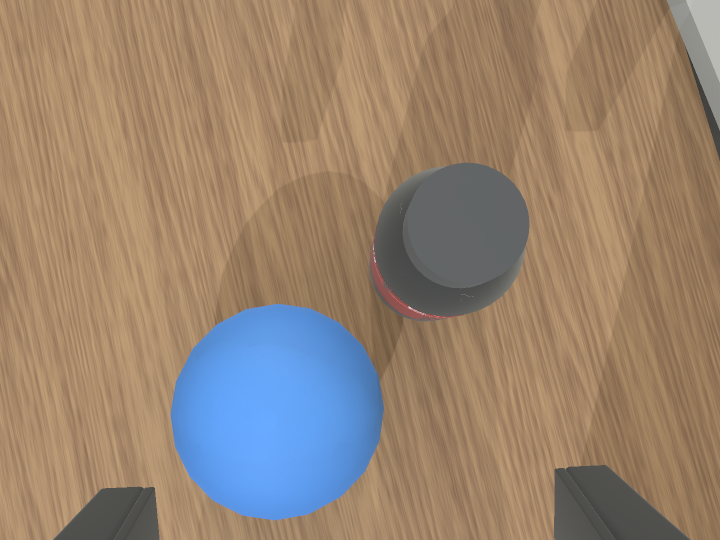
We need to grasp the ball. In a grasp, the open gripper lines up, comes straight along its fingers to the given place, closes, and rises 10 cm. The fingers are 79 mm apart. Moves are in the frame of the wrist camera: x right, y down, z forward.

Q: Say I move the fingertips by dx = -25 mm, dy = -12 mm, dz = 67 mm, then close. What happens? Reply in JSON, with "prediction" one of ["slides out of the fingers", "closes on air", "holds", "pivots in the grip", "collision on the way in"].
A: {"prediction": "holds"}
